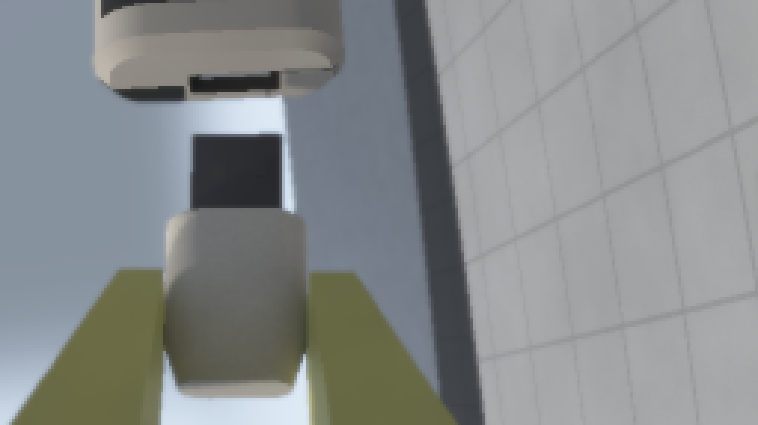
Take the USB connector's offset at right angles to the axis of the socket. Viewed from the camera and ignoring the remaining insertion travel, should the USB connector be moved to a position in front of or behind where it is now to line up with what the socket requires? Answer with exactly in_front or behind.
behind
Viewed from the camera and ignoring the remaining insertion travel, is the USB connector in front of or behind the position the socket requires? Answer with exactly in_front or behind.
in_front
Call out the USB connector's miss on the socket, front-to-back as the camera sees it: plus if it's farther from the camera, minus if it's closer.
-4.0 mm
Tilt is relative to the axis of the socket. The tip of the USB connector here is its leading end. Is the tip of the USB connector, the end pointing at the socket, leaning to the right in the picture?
Yes
